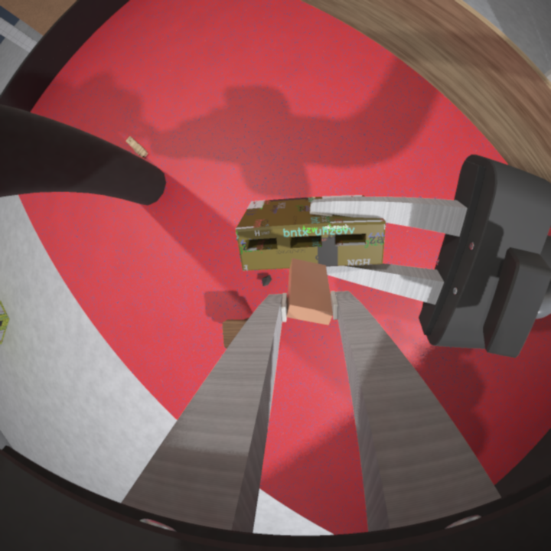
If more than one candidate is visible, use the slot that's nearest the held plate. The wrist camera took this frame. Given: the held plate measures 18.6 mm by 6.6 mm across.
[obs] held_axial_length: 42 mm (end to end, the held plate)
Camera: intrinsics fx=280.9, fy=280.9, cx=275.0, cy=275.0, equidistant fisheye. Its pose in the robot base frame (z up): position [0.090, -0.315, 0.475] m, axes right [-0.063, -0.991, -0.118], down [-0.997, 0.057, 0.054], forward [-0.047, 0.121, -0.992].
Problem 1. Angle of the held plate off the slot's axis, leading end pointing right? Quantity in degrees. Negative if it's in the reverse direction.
0

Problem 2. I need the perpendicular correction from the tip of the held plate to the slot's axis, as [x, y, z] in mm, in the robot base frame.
[3.6, 0.2, 1.9]
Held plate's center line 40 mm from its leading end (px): [309, 312]
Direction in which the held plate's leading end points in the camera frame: [0.08, -0.51, 0.86]

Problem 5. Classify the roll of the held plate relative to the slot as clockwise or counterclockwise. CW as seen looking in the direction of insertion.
Clockwise

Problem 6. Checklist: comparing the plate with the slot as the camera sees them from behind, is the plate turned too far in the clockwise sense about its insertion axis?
Yes

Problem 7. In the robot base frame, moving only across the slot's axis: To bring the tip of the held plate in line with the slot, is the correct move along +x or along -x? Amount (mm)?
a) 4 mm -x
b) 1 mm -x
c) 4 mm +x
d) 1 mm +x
c
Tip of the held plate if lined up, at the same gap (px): [306, 260]
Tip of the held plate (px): [307, 266]

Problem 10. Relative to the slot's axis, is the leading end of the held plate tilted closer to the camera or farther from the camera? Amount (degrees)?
0°

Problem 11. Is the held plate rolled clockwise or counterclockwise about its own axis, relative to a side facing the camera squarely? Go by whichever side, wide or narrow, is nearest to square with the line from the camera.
Clockwise

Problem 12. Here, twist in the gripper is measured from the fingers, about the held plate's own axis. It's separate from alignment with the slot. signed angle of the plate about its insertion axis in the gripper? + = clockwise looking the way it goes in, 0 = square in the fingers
+17°
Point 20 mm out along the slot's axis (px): [306, 256]
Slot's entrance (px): [305, 241]

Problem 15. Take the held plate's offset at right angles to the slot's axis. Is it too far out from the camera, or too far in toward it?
Too far out from the camera, 4 mm.

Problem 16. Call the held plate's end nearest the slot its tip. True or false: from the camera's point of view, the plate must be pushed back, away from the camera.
False
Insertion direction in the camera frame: [0.08, -0.51, 0.86]
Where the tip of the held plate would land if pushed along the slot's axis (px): [306, 247]
